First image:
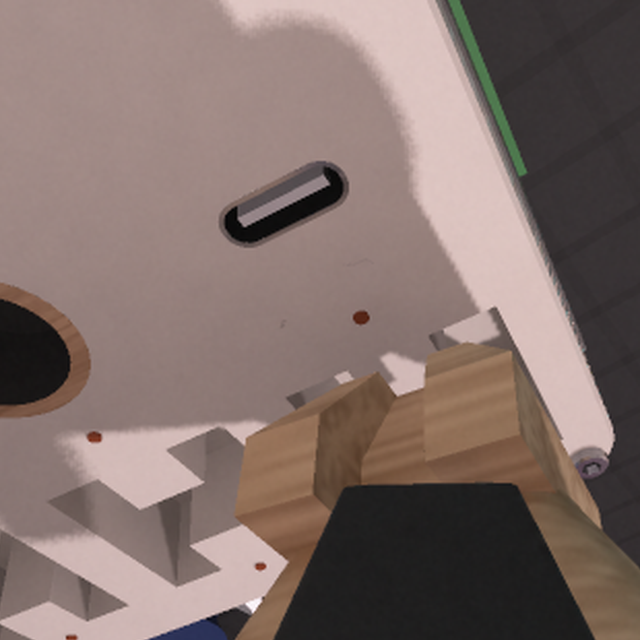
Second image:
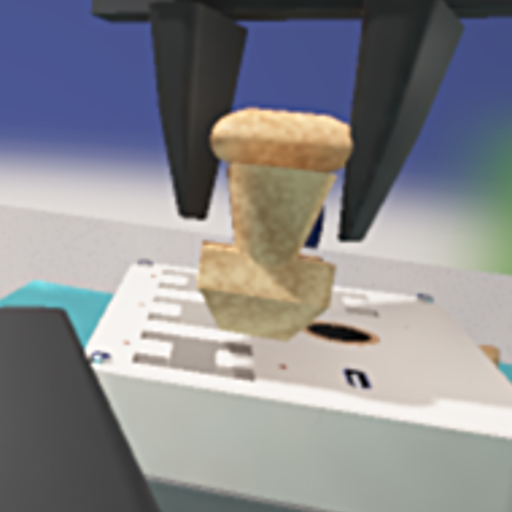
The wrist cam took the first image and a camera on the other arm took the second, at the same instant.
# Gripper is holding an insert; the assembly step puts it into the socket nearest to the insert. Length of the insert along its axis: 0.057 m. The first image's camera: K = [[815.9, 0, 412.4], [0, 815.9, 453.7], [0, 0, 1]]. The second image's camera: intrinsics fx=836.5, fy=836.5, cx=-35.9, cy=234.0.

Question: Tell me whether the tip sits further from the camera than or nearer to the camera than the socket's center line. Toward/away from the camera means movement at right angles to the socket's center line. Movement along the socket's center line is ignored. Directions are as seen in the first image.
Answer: nearer

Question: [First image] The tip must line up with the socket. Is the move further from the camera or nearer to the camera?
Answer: further

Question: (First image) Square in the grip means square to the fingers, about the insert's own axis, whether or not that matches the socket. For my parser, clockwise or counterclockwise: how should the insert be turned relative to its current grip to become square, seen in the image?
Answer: clockwise

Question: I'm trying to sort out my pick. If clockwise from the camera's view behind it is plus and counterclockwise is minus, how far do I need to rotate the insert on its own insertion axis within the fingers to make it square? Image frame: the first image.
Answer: 24.3°

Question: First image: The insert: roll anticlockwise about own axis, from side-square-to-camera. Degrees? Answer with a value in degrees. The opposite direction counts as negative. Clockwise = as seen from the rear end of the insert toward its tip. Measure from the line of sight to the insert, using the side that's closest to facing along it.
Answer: +24.0

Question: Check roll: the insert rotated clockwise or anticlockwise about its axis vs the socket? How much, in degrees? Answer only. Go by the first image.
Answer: 1.4° anticlockwise

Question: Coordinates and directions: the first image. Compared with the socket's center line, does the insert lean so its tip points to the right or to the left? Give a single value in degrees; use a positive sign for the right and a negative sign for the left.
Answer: +7.9

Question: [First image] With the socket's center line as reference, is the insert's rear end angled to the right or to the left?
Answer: left
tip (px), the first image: (431, 404)
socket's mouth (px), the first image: (433, 419)
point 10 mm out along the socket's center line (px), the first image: (444, 472)
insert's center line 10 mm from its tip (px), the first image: (432, 468)
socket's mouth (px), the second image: (193, 353)
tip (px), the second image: (251, 331)
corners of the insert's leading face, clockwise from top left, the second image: (218, 321), (280, 331), (287, 342), (220, 331)
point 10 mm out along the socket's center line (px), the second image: (197, 319)
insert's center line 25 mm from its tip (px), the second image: (265, 238)
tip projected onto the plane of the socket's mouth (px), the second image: (246, 366)
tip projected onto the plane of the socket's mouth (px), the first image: (420, 349)

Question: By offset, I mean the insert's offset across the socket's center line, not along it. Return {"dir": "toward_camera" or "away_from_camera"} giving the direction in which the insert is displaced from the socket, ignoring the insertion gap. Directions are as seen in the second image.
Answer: {"dir": "toward_camera"}

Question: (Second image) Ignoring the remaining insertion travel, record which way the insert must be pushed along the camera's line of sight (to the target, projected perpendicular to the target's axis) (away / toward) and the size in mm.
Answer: Away, 3.8 mm
